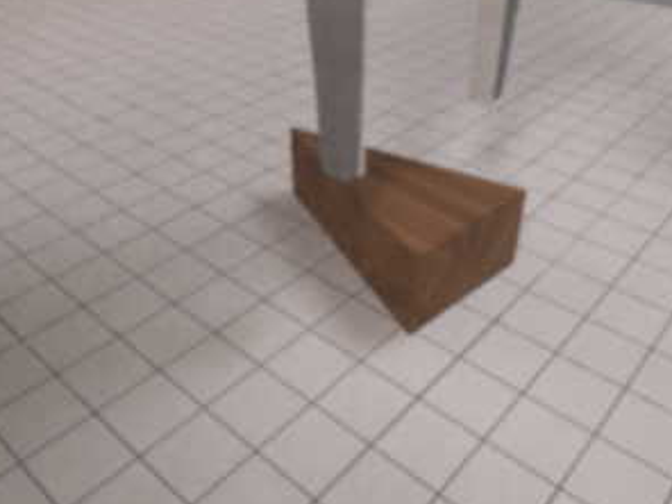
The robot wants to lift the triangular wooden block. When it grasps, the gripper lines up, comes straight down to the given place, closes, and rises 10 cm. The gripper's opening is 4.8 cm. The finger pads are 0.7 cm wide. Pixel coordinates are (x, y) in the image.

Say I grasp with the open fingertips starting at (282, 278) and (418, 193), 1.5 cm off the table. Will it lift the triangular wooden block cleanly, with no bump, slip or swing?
No.
